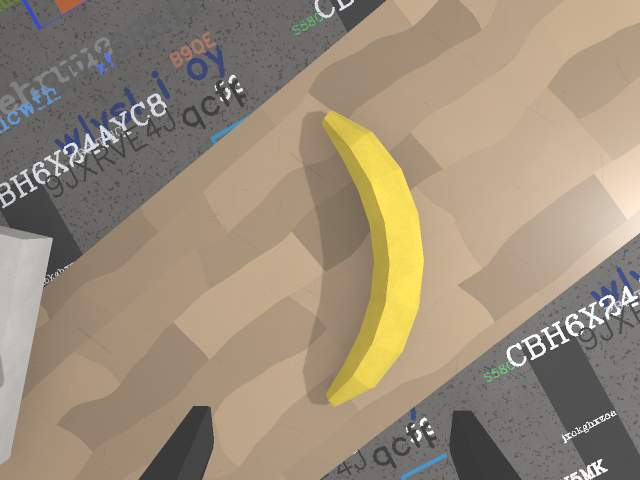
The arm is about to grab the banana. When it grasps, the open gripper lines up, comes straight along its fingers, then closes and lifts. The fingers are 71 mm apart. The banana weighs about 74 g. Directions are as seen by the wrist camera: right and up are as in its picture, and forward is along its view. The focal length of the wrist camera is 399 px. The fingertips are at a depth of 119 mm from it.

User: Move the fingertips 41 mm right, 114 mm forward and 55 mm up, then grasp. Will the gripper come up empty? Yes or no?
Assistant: No

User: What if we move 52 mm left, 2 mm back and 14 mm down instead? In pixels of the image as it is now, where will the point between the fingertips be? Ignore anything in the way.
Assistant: (152, 478)

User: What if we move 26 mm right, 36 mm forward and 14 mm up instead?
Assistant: (394, 345)
